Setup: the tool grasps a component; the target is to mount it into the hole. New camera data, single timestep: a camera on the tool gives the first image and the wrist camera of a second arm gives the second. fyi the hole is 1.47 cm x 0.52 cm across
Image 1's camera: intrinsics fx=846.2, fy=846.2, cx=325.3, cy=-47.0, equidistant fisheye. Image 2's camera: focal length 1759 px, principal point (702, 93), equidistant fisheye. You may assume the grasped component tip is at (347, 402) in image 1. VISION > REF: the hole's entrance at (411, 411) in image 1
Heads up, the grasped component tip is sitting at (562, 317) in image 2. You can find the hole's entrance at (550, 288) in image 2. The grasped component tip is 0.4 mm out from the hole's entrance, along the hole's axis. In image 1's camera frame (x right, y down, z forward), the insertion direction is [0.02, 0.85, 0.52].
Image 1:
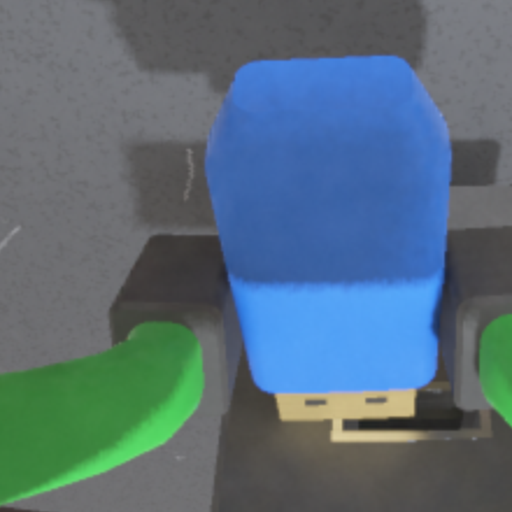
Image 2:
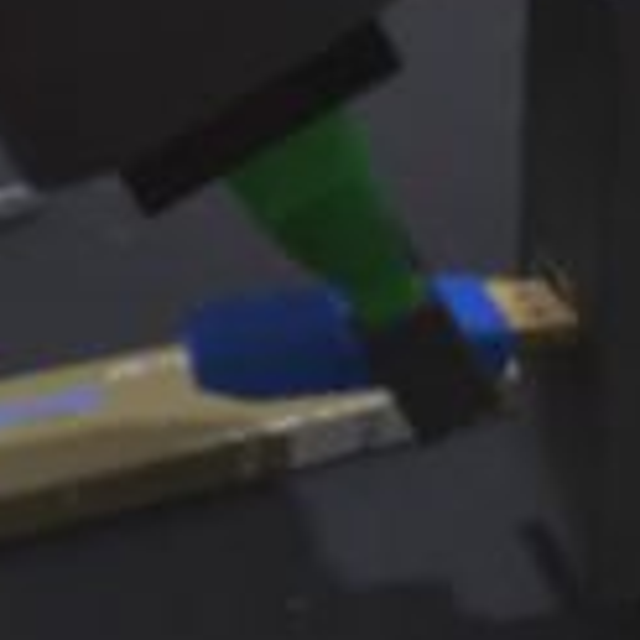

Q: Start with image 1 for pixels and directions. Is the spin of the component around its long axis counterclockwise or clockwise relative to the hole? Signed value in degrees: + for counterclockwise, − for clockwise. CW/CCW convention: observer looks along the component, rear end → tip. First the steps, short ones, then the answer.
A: Across its tip, its midline runs from (282, 403) to (412, 398)
Matched to the hole, that would run from (282, 401) to (412, 400)
So it's rolled about 2° counterclockwise
So: 2
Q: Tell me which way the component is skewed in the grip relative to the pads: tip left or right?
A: right
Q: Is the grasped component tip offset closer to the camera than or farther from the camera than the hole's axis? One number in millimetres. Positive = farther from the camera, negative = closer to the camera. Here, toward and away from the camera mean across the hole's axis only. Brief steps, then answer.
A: Image 1: tip at (347, 402), hole at (411, 411)
Image 2: tip at (562, 317), hole at (550, 288)
Let g be the gap along the axis, d the offset away from image 1's camera, and s the offset to the right in image 1
s ≈ -6.9 mm
In image 1 it looks 0.3 mm out along the axis: 0.47 g + 0.88 d + 0.07 s = 0.3
In image 2 it looks -1.2 mm out along the axis: 0.96 g + 0.12 d + 0.23 s = -1.2
Solving: g = 0.3 mm, d = 0.7 mm
So: 0.7
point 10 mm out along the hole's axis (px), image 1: (416, 365)
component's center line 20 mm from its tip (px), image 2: (403, 333)
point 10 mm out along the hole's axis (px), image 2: (472, 294)
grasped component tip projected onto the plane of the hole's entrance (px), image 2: (565, 317)
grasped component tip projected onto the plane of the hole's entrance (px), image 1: (347, 403)
